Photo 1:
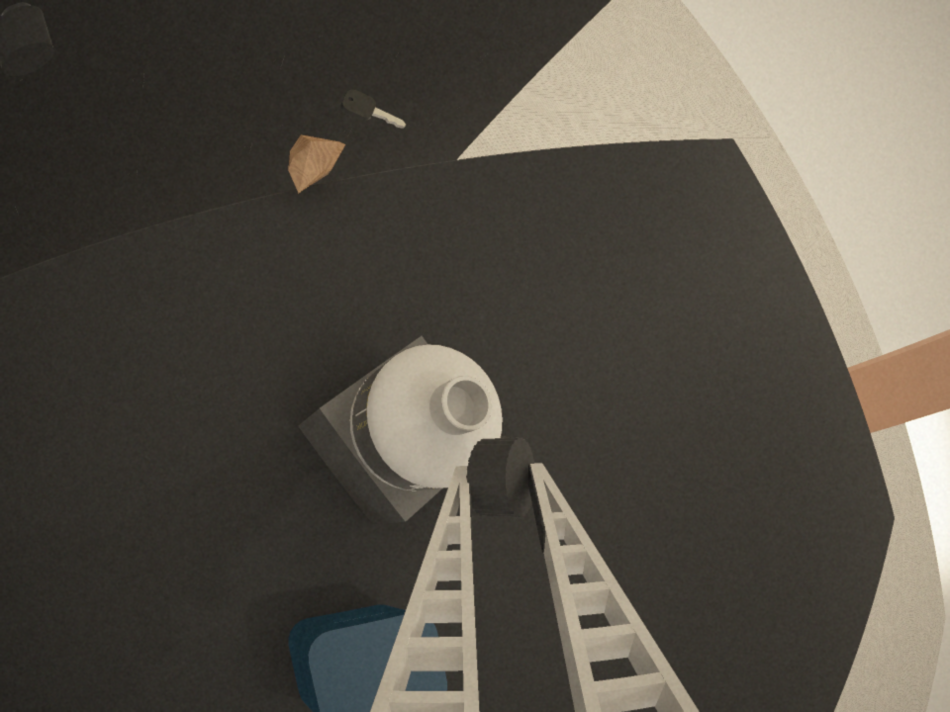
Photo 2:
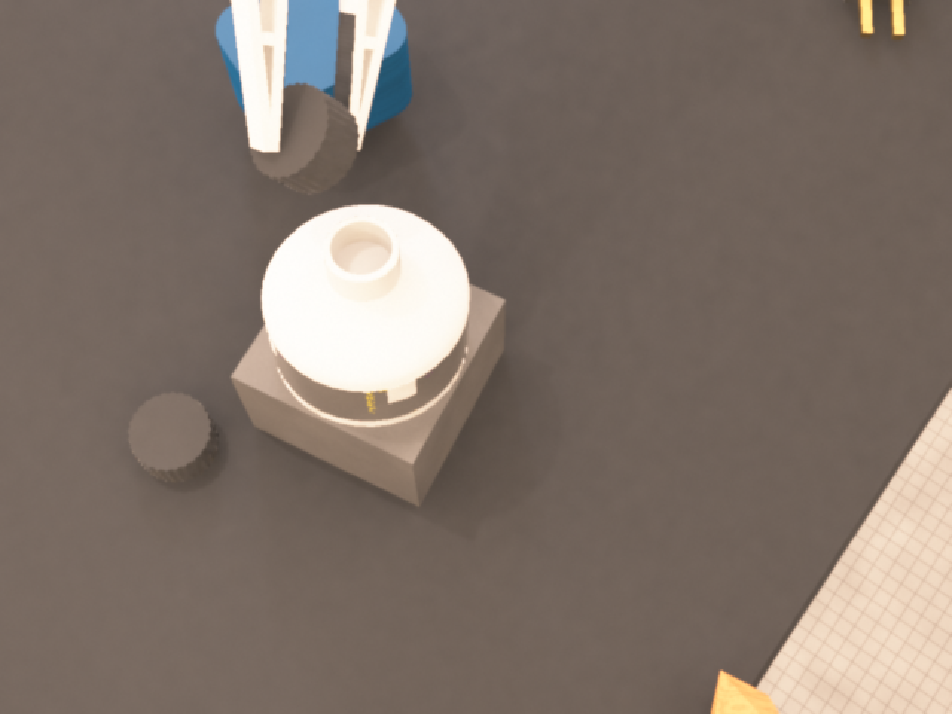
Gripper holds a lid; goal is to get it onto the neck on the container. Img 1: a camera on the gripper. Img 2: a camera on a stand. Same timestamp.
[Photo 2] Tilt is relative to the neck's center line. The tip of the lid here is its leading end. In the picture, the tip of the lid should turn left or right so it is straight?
left
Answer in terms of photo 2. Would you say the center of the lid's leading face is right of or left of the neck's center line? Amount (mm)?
7.9 mm left
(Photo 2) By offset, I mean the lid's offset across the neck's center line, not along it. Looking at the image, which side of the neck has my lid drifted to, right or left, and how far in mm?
Left, 7.9 mm
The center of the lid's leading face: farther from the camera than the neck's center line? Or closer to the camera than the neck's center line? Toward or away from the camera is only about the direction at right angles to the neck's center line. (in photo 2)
farther
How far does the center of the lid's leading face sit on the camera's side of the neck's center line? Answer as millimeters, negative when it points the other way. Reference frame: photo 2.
-27.6
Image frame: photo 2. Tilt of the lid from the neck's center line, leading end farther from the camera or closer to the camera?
farther
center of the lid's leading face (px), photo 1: (484, 477)
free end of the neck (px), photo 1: (468, 402)
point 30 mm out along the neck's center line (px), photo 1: (511, 384)
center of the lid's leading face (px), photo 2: (320, 148)
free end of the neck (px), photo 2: (361, 247)
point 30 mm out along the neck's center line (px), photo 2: (354, 187)
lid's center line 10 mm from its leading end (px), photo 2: (297, 135)
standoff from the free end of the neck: 10.1 mm
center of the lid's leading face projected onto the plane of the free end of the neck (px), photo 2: (323, 168)
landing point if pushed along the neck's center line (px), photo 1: (470, 479)
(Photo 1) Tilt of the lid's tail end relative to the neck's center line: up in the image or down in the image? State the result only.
down
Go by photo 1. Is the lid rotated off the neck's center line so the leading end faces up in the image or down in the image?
up
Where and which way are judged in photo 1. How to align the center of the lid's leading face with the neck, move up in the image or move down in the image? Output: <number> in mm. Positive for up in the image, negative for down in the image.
27.7
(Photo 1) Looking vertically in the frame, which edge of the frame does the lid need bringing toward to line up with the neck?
The top edge
